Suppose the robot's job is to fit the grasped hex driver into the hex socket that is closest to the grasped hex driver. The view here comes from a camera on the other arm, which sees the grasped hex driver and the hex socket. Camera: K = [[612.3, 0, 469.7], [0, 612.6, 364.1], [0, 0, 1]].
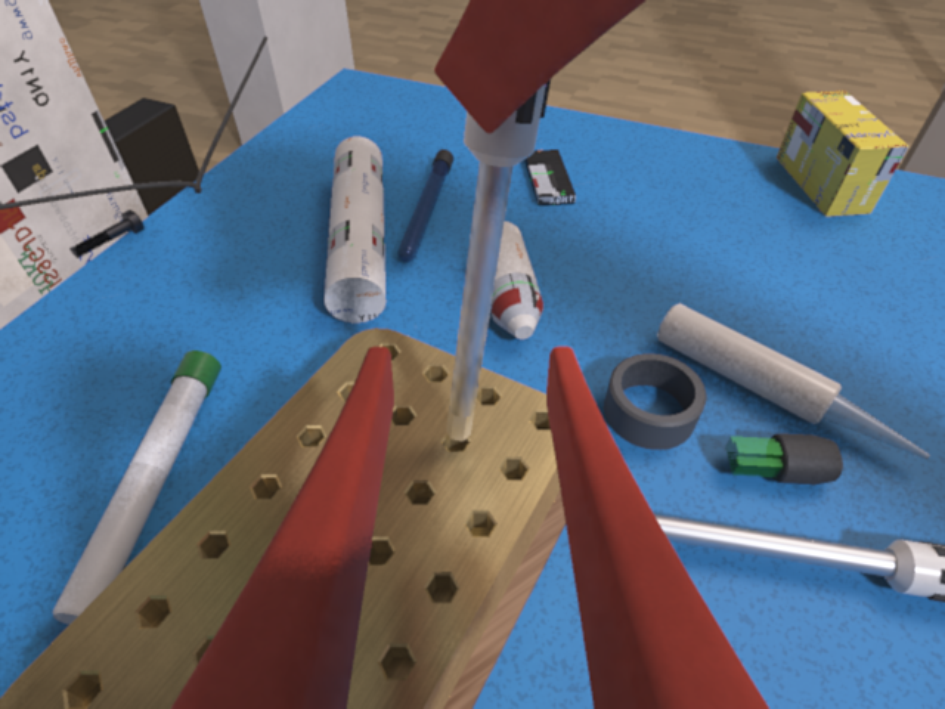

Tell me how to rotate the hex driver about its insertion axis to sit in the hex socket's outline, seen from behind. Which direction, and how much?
Counterclockwise, 8 degrees
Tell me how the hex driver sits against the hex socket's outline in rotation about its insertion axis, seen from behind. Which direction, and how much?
Clockwise, 8 degrees
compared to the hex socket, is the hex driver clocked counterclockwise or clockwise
clockwise
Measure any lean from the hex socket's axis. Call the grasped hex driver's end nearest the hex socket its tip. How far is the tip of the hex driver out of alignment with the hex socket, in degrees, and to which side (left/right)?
7 degrees, left
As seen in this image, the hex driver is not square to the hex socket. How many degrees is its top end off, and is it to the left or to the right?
7 degrees, to the right
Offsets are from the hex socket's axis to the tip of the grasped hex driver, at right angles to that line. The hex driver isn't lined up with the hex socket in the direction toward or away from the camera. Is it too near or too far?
Too near
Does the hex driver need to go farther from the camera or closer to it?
Farther from the camera, by 1.0 mm.
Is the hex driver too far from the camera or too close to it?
Too close to the camera, by 1.0 mm.
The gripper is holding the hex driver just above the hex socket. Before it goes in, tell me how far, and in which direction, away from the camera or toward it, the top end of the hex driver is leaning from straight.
11 degrees, away from the camera
